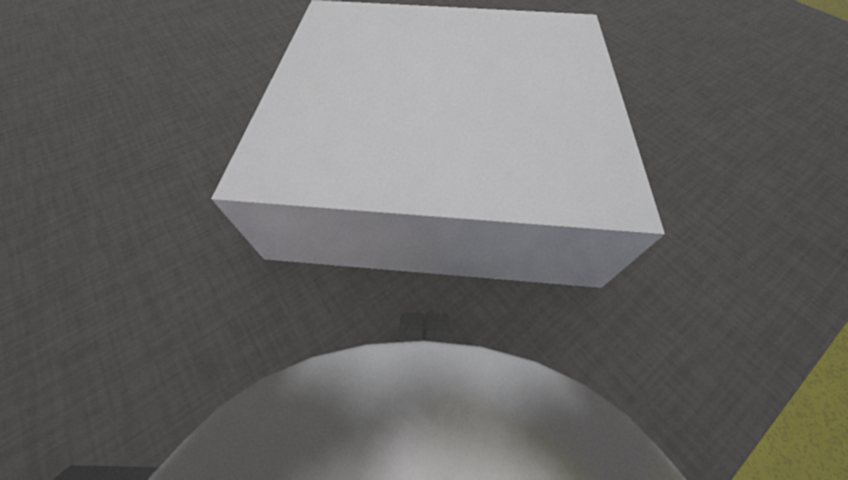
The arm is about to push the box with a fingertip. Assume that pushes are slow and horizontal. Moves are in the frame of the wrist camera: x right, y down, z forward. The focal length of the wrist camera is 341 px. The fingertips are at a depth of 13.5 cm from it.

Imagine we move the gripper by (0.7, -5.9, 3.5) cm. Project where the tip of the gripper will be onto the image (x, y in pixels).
(437, 187)

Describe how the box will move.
It slides along with almost no turn.
